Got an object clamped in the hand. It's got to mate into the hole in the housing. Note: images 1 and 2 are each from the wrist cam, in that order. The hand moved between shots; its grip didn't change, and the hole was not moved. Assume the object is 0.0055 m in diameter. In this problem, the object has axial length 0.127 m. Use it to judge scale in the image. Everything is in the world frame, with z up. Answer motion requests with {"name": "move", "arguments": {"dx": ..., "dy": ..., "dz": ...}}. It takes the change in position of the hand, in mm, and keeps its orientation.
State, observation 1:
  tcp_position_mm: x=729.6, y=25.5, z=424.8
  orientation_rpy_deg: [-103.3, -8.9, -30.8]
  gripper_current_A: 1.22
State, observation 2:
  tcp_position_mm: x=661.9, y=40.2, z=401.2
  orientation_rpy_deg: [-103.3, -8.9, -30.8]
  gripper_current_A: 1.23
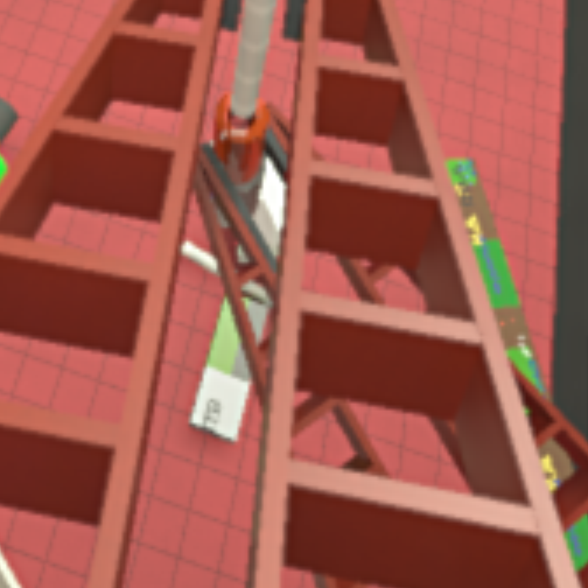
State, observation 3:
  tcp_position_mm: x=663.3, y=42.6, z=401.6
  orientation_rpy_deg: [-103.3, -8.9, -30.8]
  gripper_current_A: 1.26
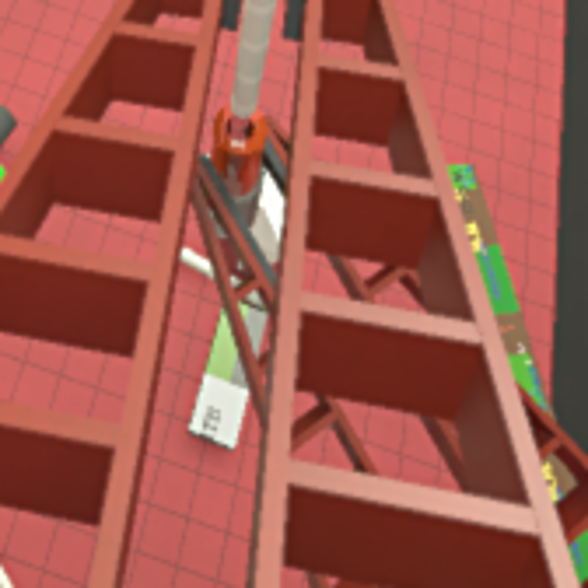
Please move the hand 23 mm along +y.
{"name": "move", "arguments": {"dx": 0.0, "dy": 23.0, "dz": 0.0}}
